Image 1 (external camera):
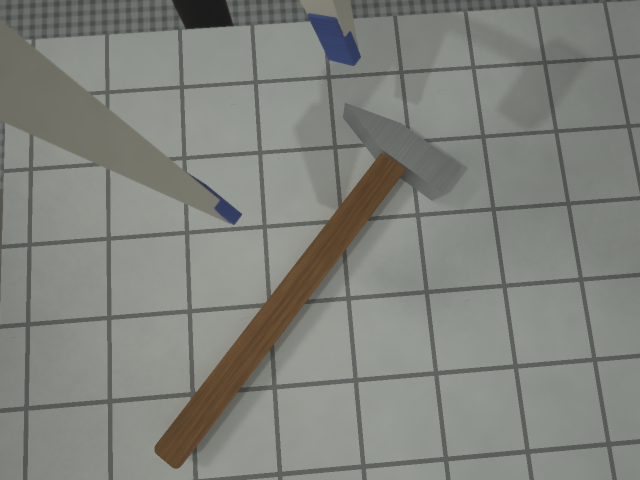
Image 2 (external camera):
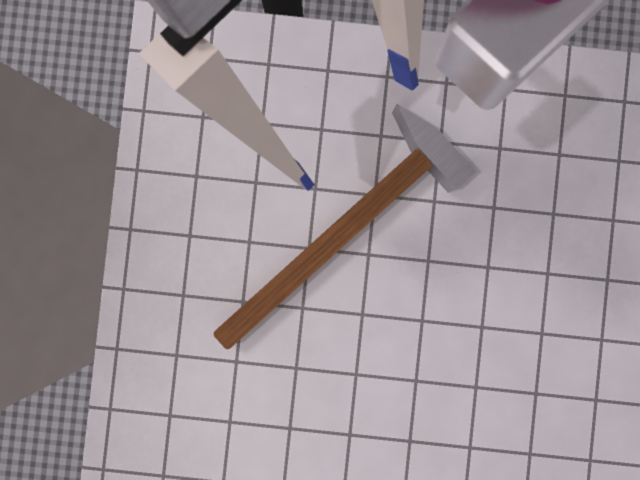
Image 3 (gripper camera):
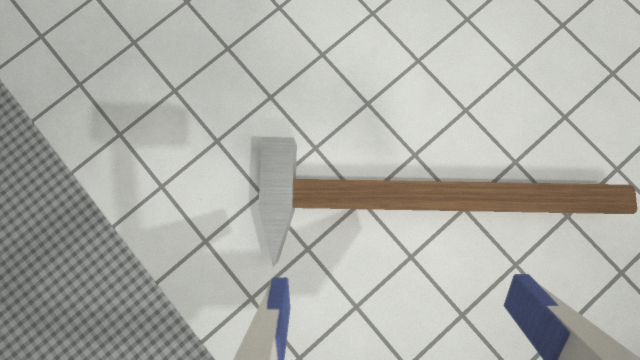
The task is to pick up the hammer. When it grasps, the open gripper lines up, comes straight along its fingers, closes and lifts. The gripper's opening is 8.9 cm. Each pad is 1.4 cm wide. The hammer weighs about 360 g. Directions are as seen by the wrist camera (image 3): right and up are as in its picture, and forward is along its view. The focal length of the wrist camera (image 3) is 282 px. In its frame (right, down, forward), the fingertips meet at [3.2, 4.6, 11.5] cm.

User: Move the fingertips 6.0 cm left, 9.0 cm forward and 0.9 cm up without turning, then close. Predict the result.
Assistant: It's held firmly, and lifts cleanly.

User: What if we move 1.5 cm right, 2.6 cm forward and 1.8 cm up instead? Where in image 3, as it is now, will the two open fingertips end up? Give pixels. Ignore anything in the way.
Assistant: [325, 236] and [503, 234]

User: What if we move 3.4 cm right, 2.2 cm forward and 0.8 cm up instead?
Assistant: [363, 258] and [545, 255]
